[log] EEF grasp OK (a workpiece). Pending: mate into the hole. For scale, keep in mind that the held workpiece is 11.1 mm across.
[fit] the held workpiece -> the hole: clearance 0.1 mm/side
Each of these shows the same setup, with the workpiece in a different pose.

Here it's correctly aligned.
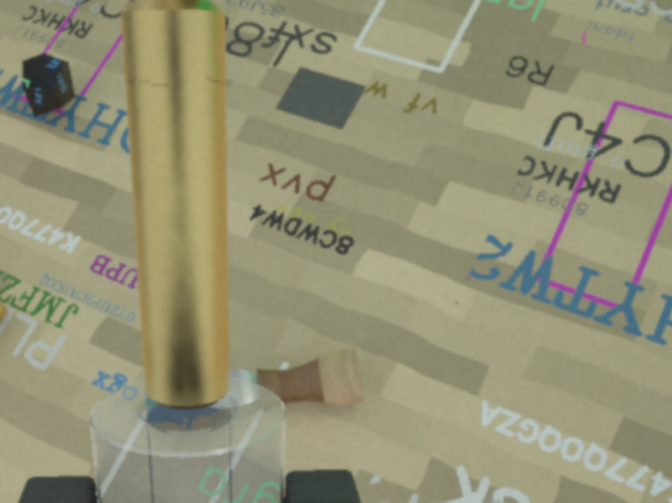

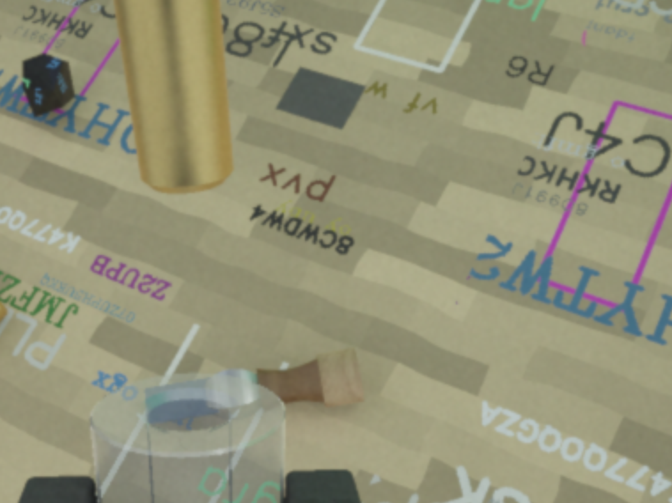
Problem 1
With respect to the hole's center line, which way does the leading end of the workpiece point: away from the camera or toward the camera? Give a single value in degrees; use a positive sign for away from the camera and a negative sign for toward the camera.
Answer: +9
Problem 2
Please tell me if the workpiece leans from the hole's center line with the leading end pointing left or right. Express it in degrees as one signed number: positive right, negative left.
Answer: +5
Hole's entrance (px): (188, 408)
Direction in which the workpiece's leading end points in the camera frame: [0.08, 0.83, 0.55]

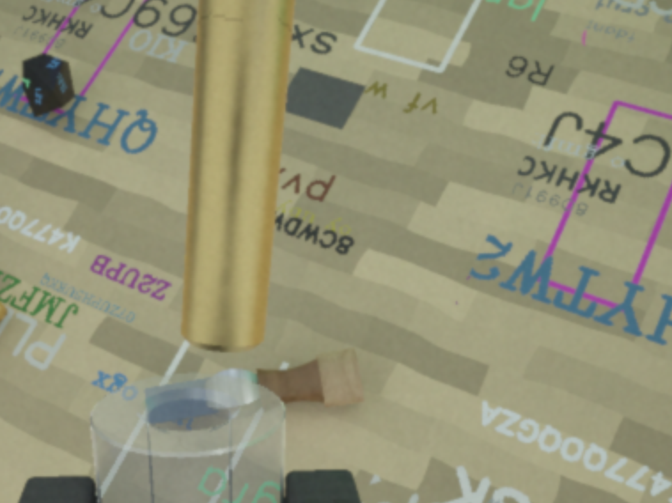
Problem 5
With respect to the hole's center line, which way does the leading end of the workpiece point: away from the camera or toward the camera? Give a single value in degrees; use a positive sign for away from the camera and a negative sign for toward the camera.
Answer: -5
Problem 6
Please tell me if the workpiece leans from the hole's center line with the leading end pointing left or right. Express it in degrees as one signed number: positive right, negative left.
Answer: -5
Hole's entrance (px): (188, 408)
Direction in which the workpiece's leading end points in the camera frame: [-0.08, 0.95, 0.32]

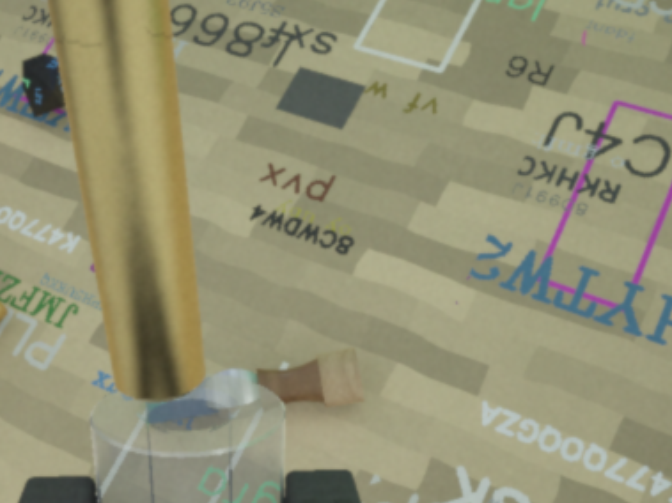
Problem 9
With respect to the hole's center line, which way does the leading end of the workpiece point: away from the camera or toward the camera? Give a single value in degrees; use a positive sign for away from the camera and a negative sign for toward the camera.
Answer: +7
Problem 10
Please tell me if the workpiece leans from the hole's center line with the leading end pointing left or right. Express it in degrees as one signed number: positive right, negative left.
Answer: +4
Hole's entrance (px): (188, 408)
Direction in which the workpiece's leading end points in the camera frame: [0.06, 0.86, 0.51]

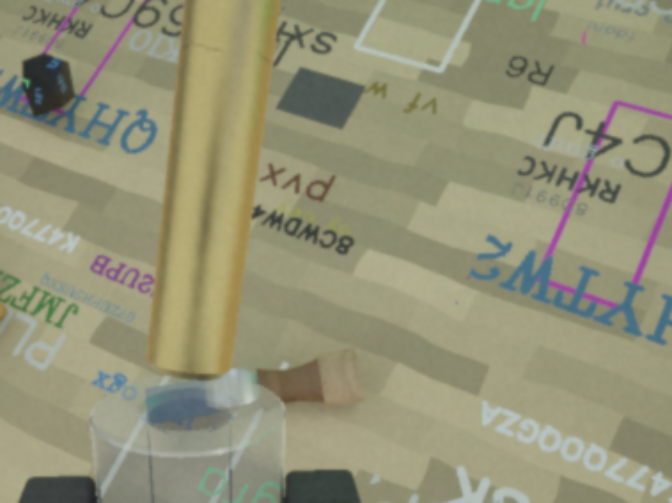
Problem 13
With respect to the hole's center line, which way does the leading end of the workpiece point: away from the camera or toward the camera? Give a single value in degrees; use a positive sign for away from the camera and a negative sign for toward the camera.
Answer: -10
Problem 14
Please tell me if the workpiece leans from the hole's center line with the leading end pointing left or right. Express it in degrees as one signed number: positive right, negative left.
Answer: -9
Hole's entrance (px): (188, 408)
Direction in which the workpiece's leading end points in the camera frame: [-0.14, 0.96, 0.23]

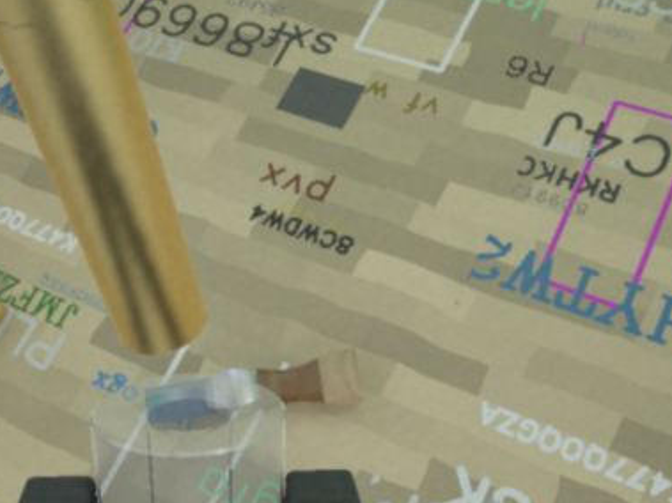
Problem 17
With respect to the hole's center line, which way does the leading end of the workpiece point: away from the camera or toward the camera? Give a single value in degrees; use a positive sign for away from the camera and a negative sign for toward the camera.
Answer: +21
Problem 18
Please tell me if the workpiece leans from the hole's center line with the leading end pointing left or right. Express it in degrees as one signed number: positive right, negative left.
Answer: +13
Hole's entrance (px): (188, 408)
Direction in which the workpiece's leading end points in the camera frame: [0.20, 0.68, 0.71]

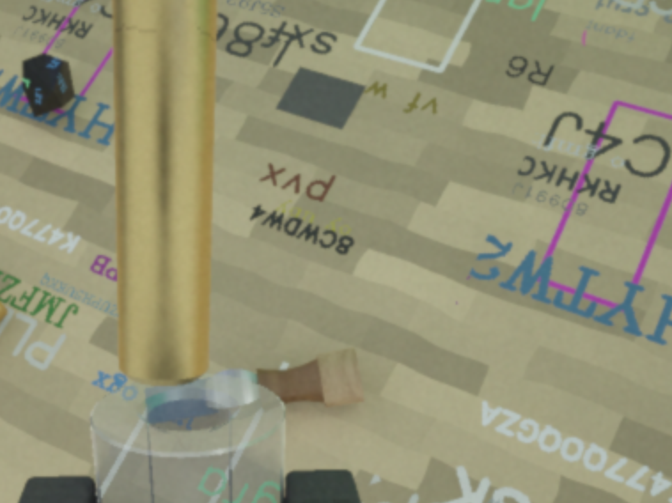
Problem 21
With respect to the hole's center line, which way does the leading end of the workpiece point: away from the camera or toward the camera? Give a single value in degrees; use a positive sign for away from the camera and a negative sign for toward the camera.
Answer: -5
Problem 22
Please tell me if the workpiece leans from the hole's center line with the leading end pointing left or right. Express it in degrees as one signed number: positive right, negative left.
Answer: -3
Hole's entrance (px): (188, 408)
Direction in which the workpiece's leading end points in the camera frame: [-0.04, 0.95, 0.32]

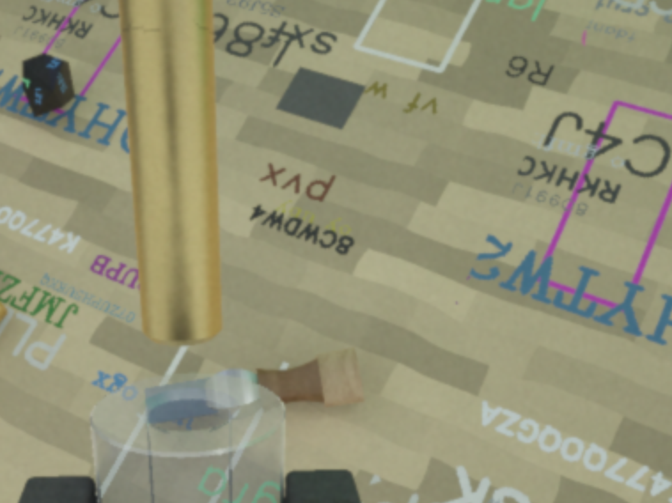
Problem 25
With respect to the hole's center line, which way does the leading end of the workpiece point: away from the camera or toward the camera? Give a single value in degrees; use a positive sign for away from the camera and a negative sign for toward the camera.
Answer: -2
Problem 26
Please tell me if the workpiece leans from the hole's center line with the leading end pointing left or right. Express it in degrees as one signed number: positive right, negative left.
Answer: +1
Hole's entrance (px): (188, 408)
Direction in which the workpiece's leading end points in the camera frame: [0.02, 0.93, 0.38]
